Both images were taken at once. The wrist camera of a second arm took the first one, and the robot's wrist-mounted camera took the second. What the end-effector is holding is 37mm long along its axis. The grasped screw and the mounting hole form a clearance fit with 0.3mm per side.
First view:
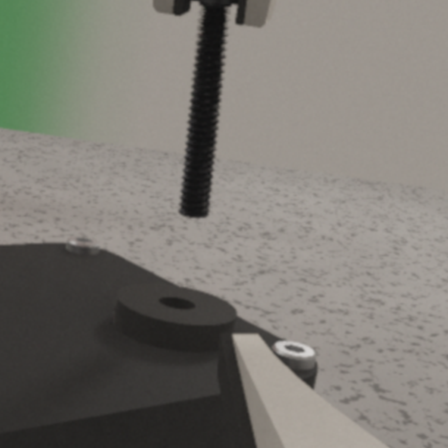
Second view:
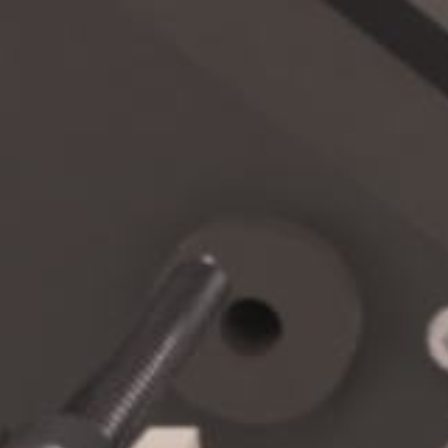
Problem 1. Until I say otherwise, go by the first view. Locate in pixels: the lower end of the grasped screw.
[193, 214]
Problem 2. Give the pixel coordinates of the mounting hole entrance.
[177, 303]
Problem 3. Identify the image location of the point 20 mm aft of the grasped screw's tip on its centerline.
[207, 85]
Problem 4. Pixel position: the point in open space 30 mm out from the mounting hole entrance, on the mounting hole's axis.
[210, 105]
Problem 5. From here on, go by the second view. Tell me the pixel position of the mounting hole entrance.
[250, 327]
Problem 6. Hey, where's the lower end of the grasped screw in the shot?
[202, 282]
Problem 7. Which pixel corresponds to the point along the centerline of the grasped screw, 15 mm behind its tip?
[146, 359]
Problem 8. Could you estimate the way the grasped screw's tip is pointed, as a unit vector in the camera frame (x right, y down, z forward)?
[0.06, -0.36, 0.93]
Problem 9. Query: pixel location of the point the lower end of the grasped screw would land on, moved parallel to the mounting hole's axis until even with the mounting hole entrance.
[233, 239]
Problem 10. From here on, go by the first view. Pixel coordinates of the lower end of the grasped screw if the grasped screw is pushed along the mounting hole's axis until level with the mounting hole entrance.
[181, 287]
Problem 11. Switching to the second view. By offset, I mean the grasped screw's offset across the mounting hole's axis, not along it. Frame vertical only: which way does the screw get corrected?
Toward the bottom
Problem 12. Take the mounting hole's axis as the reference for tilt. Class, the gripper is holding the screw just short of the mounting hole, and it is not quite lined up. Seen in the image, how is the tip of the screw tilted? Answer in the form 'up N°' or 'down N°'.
up 3°
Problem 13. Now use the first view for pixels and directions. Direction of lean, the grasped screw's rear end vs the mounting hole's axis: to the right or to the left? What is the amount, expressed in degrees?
Left, 3 deg
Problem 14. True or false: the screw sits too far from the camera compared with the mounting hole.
True
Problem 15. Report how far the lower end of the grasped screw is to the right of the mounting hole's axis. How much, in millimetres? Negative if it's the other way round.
+0.2
